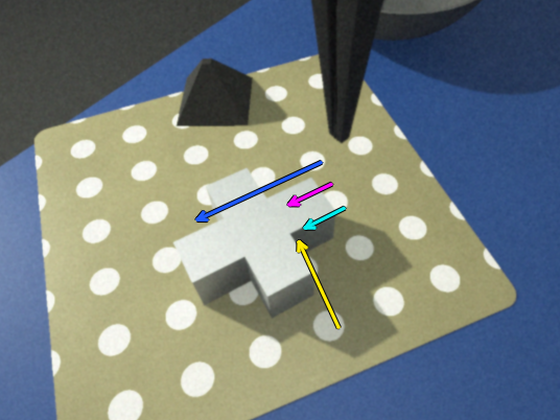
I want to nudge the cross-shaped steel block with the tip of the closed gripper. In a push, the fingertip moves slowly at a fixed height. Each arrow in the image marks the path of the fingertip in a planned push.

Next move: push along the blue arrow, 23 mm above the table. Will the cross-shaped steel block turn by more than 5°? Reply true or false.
true
